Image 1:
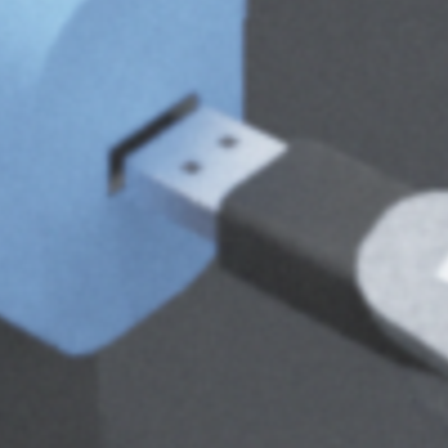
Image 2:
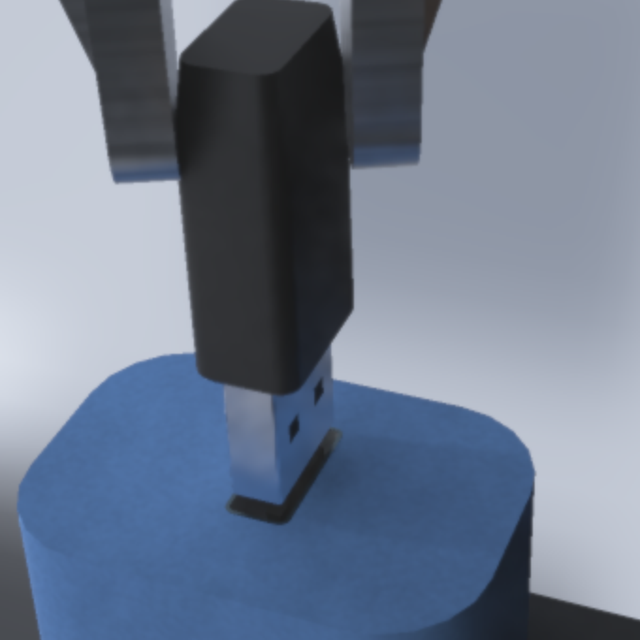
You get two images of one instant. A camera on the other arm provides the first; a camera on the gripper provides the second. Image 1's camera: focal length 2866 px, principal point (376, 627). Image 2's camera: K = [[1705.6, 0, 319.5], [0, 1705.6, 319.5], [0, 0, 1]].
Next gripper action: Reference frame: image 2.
It's lined up and straight, so guide it straight in.
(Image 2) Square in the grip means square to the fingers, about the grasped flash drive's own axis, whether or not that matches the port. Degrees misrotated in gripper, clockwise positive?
+25°
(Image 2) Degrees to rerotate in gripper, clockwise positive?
-25°
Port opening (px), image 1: (153, 143)
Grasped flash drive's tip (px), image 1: (164, 150)
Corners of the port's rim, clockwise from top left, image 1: (108, 150), (196, 92), (195, 135), (109, 194)
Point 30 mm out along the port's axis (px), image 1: (400, 272)
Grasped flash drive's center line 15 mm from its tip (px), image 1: (285, 214)
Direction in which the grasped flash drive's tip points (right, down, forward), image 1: [-0.79, -0.46, 0.40]
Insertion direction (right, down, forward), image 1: [-0.79, -0.47, 0.40]
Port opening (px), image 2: (285, 469)
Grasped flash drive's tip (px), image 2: (284, 457)
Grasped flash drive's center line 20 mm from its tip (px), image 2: (272, 258)
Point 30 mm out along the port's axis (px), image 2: (265, 163)
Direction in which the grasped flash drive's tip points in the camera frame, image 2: [0.04, 0.82, 0.57]
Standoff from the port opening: 1.5 mm
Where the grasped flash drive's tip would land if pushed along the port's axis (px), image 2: (285, 470)
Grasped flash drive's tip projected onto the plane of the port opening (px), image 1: (152, 144)
